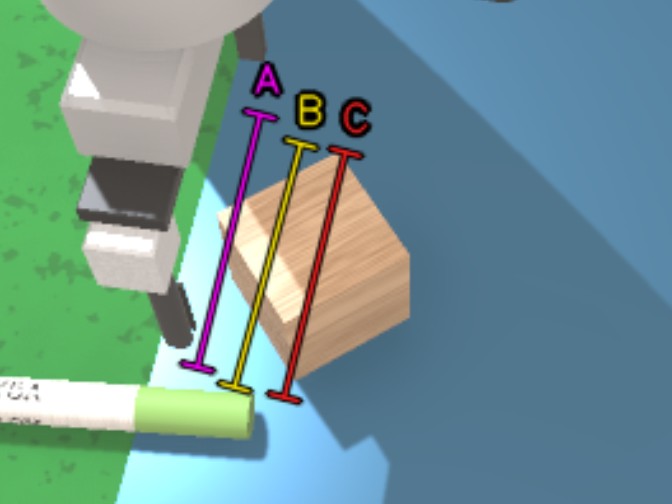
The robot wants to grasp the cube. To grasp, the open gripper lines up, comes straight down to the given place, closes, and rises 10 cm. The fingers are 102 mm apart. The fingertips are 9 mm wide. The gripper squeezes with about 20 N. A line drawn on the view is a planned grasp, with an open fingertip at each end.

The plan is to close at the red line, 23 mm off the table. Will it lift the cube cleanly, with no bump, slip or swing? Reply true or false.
true
